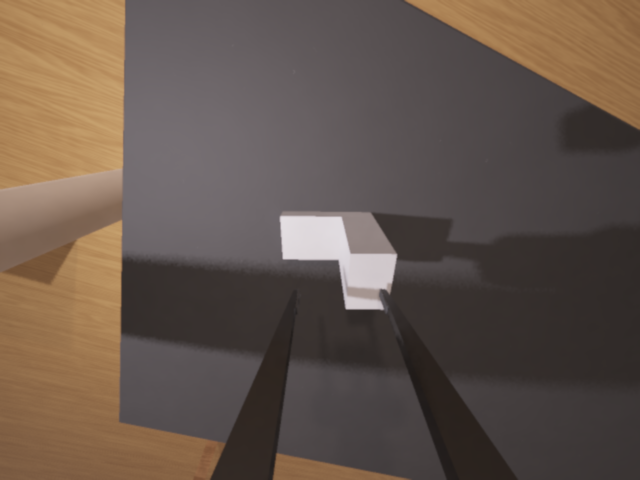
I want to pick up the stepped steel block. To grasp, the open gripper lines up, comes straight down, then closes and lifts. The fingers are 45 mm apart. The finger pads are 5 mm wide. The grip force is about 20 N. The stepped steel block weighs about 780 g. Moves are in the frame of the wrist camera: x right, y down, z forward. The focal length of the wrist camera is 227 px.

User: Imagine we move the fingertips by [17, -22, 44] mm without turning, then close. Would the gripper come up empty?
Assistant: No

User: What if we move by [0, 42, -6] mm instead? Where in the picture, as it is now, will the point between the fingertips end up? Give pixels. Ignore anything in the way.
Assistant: [340, 371]

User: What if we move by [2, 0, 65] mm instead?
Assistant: [335, 274]
